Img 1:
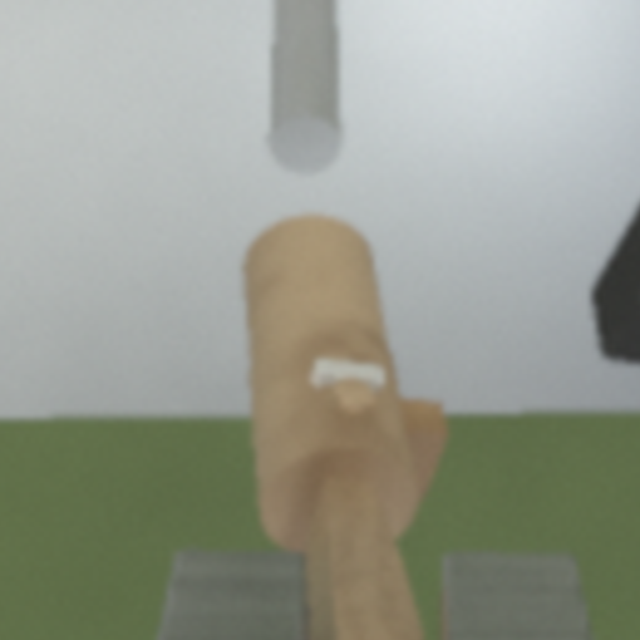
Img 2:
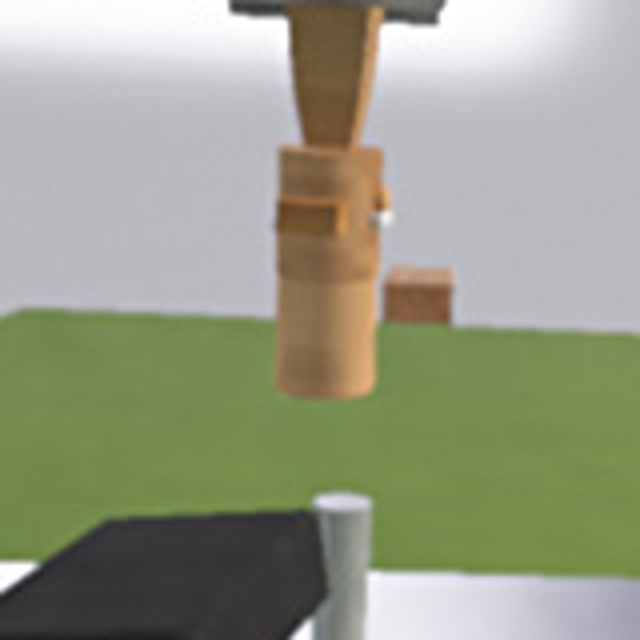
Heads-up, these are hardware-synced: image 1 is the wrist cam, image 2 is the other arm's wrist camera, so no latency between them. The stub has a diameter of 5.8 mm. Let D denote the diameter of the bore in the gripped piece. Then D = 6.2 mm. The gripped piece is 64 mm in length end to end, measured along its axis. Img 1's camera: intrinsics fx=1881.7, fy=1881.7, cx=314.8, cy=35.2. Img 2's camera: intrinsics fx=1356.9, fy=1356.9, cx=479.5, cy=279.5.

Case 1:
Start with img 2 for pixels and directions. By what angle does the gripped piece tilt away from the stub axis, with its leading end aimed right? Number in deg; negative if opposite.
0

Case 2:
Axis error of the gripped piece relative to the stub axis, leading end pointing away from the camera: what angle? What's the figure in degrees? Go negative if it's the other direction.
5

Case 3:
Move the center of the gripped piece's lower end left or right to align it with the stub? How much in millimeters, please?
Right, 2.3 mm

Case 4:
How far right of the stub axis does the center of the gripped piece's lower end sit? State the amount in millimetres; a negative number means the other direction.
-2.3
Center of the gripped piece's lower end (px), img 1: (307, 263)
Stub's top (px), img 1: (305, 145)
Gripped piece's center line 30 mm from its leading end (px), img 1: (348, 576)
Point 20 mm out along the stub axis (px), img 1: (305, 314)
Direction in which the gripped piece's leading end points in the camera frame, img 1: [-0.09, -0.54, 0.83]
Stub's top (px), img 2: (342, 501)
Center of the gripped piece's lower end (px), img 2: (323, 387)
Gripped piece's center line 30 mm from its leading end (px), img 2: (332, 88)
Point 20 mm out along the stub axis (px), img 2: (349, 307)
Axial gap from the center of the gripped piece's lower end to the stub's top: 11.8 mm
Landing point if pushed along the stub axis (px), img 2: (320, 501)
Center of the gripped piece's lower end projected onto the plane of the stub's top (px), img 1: (307, 168)
